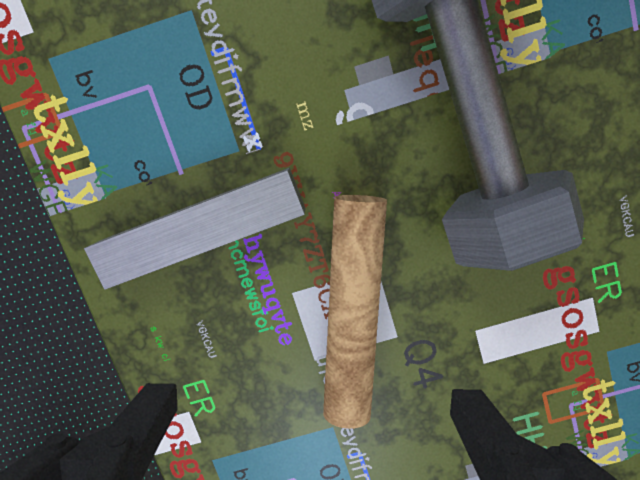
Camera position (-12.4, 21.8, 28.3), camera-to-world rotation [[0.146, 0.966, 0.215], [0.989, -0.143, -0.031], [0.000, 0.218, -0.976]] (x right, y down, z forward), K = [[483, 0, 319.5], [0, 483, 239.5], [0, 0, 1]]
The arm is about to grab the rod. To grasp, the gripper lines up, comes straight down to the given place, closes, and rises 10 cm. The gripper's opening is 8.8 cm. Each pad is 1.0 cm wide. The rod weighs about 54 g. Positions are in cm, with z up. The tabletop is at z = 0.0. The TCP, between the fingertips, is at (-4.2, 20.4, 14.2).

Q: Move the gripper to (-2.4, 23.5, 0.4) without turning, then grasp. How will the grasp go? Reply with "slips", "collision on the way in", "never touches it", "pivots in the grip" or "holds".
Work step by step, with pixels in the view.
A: Open fingertips: (300, 293) and (445, 296)
Their height above the table: 0.4 cm
Way in: clear.
The fingers overlap it by 2.5 cm from their tips.
Width at the pads: 2.9 cm
Once gripped, the pads press on it head-on.
Weight: about 54 g
Center of mass: (353, 311), 0.7 cm horizontally from the middle of where it's gripped
The pads can hold that.
Answer: holds
